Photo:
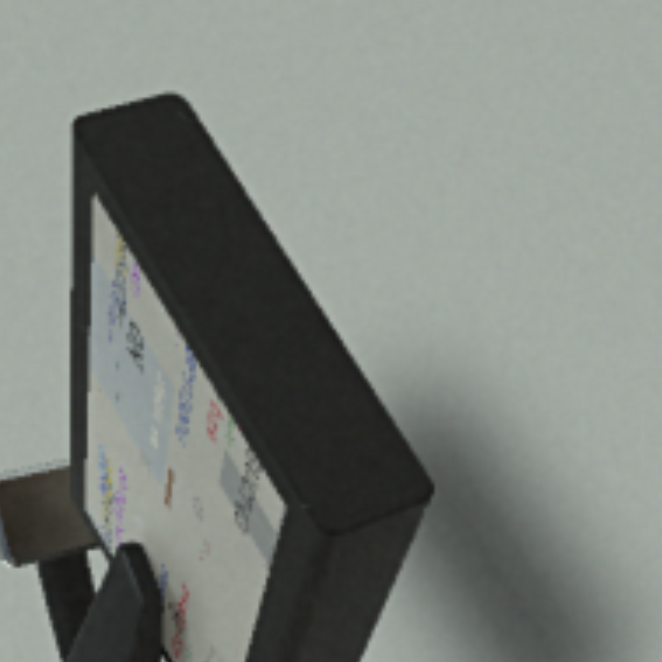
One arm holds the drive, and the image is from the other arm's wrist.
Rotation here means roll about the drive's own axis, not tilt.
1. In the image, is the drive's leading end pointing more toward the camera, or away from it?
Toward
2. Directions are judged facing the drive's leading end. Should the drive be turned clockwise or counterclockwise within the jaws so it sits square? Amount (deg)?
Clockwise, 8°
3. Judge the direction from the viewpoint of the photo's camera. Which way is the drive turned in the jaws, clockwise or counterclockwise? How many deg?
Counterclockwise, 8°
